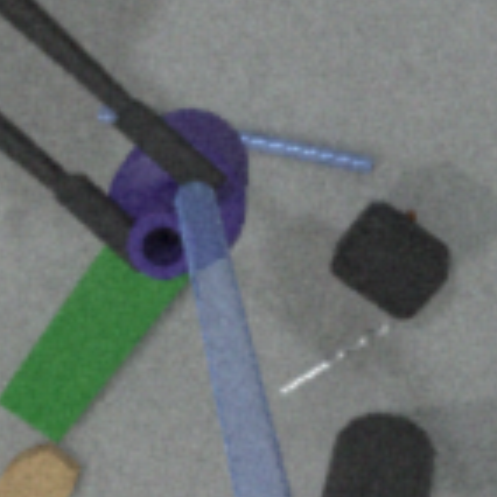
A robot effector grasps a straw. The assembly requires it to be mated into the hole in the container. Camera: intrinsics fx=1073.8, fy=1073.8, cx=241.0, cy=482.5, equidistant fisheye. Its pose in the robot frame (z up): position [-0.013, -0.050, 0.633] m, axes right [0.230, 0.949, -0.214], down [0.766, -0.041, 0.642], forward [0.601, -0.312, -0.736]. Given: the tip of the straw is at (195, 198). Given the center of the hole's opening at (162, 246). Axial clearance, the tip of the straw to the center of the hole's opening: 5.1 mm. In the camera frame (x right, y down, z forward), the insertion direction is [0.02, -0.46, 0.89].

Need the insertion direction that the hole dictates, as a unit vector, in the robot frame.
[0.18, -0.24, -0.95]

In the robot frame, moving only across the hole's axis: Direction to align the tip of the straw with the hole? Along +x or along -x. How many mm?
9 mm +x

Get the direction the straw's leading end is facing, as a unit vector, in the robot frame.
[-0.17, -0.33, -0.93]

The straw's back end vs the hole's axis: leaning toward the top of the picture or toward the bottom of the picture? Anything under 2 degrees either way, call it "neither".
Down

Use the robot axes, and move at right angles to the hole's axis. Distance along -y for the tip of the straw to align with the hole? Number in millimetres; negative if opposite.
9

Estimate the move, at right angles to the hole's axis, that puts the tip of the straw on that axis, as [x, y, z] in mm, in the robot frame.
[9.0, -8.7, 3.9]

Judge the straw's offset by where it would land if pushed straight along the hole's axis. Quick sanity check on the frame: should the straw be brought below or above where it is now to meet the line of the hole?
Below

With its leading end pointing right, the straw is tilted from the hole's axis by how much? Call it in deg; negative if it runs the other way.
-10

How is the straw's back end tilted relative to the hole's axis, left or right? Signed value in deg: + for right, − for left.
10

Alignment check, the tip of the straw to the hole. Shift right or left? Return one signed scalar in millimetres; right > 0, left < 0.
-7

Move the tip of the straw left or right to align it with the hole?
Left

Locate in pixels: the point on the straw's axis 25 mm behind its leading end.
(211, 271)

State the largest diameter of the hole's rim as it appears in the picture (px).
43

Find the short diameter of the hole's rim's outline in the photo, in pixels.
41

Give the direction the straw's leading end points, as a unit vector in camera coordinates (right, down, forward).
[-0.15, -0.71, 0.68]

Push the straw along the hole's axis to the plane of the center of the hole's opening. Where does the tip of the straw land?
(196, 193)

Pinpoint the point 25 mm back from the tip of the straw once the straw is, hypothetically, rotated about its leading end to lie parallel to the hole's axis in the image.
(186, 230)
